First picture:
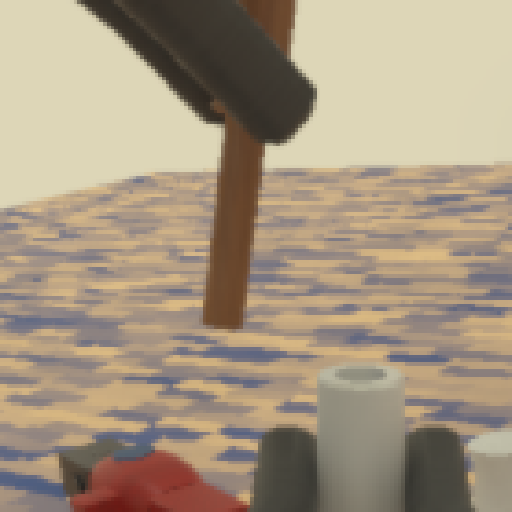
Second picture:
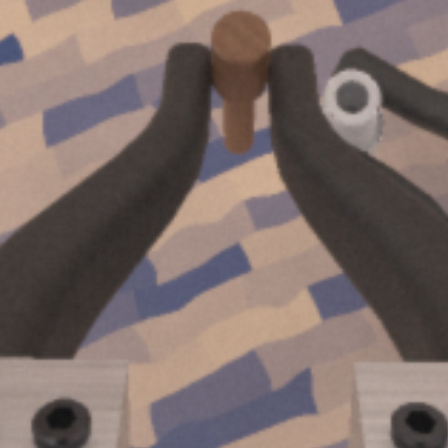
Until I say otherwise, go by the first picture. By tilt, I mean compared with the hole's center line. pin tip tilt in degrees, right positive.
-8
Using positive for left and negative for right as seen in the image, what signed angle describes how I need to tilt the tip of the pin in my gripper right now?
-8°
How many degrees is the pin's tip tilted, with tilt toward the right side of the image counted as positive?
-8°
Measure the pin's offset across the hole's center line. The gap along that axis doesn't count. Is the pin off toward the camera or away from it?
away
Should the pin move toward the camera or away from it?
toward
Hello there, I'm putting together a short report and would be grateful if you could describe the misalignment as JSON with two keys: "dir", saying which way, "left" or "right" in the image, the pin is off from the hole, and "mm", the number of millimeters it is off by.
{"dir": "left", "mm": 17}
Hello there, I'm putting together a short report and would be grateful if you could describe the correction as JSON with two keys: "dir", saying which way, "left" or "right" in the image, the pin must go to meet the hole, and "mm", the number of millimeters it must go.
{"dir": "right", "mm": 17}
